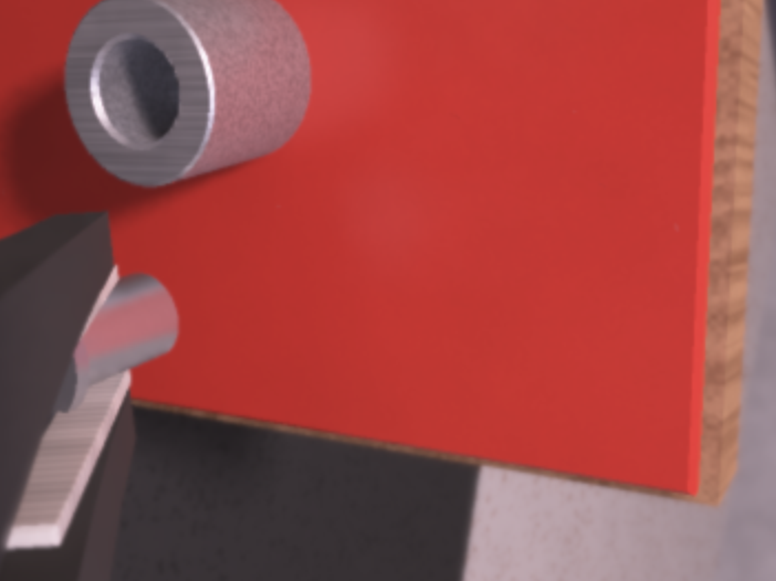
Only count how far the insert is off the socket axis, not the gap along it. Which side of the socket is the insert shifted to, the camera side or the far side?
The far side, 7.7 mm.
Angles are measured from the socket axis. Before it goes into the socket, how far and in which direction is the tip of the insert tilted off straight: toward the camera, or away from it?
3° toward the camera
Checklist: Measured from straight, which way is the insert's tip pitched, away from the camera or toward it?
The tip is pitched 3° toward the camera.
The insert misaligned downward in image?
Yes
